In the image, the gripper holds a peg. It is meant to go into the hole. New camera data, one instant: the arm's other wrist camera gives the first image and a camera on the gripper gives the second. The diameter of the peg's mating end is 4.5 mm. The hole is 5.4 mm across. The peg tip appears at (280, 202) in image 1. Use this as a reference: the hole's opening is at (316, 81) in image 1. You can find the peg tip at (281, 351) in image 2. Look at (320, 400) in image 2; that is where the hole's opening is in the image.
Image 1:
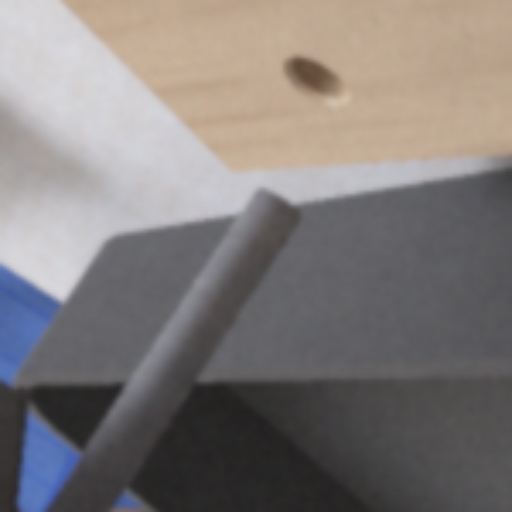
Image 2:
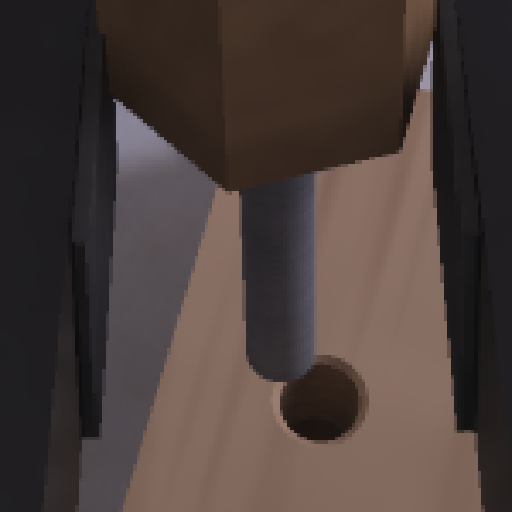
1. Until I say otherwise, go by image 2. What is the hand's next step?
Tilt the peg's tail end 3 degrees right and 11 degrees toward the camera, pivoting on its leading end. Move the peg 2.8 mm right and 0.6 mm away from the camera. Then guide it straight in.
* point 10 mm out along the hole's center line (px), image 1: (258, 171)
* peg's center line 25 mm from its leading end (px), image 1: (113, 457)
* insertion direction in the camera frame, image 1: [0.52, -0.75, 0.40]
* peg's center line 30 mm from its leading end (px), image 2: (274, 81)
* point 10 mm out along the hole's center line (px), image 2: (325, 352)
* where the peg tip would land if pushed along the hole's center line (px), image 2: (277, 405)
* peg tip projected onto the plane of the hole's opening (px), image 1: (343, 101)
